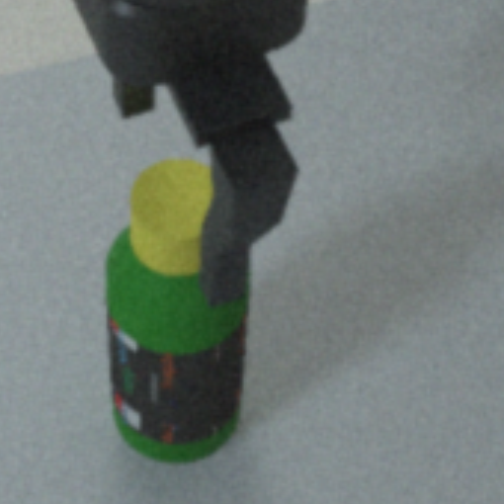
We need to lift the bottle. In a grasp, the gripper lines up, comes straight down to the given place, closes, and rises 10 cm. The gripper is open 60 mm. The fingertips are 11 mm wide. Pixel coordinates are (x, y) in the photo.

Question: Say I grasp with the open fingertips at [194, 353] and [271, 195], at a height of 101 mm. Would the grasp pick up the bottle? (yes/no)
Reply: no
